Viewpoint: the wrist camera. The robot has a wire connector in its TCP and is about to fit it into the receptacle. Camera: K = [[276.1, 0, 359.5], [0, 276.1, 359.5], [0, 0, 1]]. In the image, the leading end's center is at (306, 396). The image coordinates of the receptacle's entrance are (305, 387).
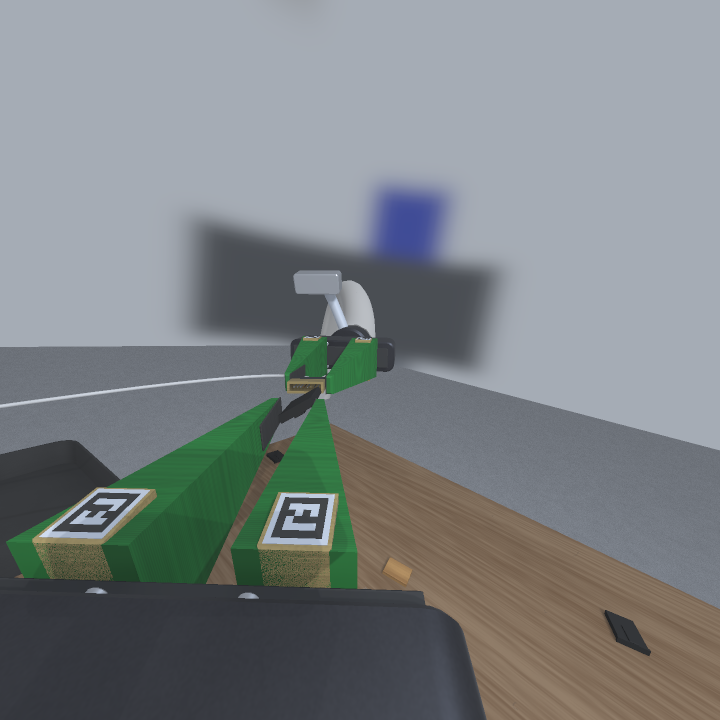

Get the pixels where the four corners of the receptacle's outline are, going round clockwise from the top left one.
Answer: (289, 383), (321, 384), (321, 391), (289, 391)
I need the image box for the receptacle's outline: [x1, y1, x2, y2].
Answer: [289, 383, 321, 391]
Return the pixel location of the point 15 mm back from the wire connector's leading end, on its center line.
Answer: (301, 403)
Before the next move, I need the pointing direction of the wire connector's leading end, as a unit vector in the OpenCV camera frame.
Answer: [0.02, -0.16, 0.99]
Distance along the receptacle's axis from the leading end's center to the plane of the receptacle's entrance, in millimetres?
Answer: Can't tell exactly from this far: about 0 to 14 mm. A closer look would settle it.
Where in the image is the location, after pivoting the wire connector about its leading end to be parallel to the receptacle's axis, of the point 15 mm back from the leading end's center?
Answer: (302, 402)
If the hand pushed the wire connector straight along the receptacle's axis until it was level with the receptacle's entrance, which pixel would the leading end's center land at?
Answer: (308, 393)
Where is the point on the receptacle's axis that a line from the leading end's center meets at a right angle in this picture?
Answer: (302, 390)
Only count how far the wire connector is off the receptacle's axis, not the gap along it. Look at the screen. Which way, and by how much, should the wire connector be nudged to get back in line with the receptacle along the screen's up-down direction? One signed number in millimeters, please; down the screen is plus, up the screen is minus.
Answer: -5 mm
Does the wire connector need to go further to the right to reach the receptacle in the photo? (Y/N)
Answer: N
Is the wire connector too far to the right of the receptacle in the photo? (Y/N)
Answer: Y
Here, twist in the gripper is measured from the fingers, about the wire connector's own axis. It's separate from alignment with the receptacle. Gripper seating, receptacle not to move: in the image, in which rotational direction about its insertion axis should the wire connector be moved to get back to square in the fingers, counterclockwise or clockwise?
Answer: Clockwise
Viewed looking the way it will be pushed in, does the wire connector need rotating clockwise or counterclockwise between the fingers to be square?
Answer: clockwise
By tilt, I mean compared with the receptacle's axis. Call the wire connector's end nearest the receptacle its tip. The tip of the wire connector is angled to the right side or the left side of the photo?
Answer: It is angled to the right side.
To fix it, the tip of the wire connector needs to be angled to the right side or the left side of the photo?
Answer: It needs to be angled to the left side.
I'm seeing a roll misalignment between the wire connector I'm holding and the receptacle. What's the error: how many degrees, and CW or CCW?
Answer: 30.6° CCW
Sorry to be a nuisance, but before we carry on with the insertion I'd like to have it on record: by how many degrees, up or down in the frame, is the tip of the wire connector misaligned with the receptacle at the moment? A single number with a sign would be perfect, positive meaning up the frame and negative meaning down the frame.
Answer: +3.2°
